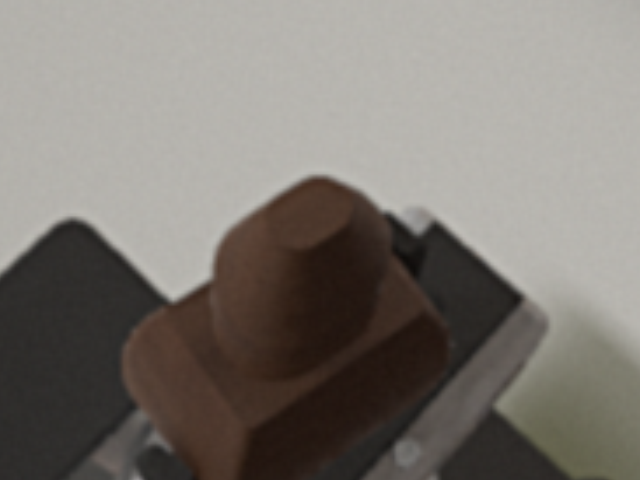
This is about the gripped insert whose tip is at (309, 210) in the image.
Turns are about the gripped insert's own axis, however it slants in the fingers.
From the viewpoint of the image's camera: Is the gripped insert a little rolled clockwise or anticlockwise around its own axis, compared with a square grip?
clockwise
